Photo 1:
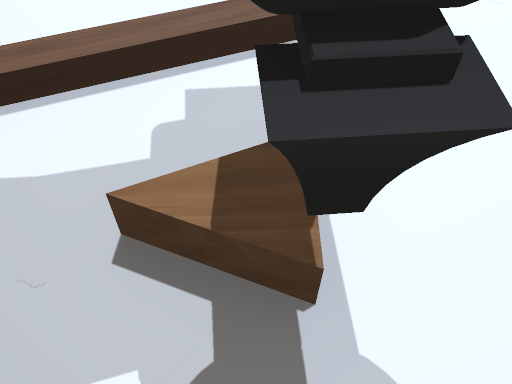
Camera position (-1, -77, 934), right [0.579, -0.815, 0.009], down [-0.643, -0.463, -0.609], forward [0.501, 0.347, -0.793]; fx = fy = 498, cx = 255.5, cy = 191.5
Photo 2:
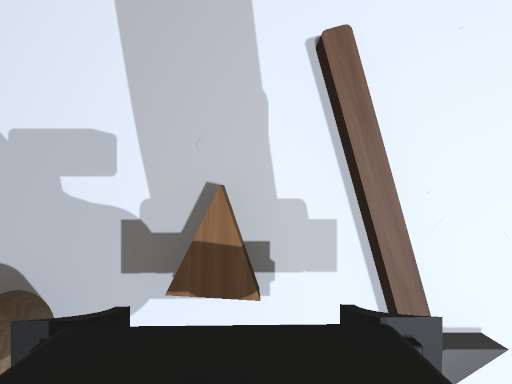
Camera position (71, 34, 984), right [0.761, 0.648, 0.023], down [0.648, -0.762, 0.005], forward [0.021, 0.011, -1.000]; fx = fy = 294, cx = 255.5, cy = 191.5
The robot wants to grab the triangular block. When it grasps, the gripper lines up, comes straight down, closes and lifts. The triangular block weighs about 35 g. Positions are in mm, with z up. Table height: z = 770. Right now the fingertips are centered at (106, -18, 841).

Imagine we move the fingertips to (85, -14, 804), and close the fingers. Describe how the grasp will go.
The fingers miss it, and close on air.

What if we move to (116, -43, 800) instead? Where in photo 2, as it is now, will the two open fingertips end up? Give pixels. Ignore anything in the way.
(143, 330) and (305, 328)

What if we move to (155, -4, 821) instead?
(229, 340) and (410, 338)

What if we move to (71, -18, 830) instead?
(85, 265) and (281, 264)

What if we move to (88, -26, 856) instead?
(70, 322) and (307, 319)

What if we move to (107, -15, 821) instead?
(148, 300) and (332, 298)

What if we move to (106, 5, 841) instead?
(161, 282) and (369, 281)
